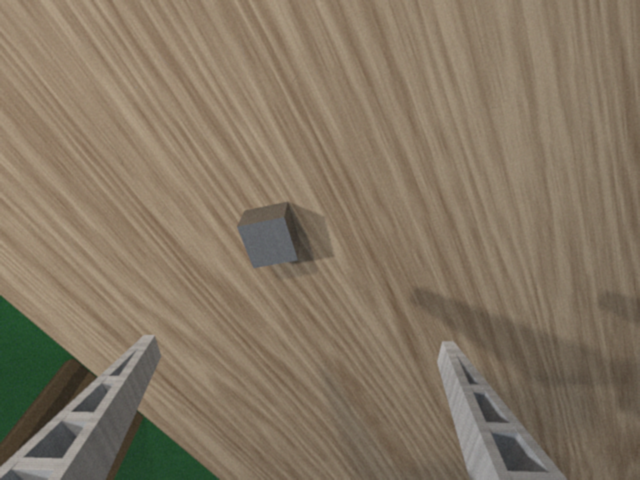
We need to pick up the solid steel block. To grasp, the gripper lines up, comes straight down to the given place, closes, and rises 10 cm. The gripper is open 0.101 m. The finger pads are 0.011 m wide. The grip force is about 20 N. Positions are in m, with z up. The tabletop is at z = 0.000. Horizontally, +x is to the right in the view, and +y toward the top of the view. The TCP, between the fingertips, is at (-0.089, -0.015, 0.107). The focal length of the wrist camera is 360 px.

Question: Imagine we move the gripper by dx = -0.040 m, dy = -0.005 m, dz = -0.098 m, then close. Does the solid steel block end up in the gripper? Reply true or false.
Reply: true
